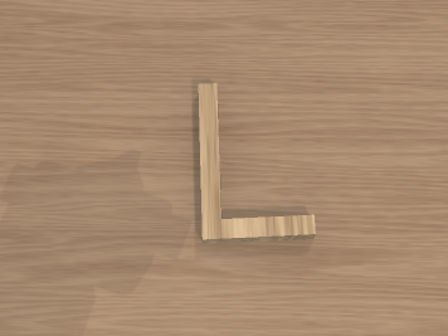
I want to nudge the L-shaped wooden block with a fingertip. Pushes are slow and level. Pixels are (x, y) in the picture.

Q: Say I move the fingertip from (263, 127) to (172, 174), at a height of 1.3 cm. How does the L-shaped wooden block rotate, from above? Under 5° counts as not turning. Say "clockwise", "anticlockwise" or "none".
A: anticlockwise
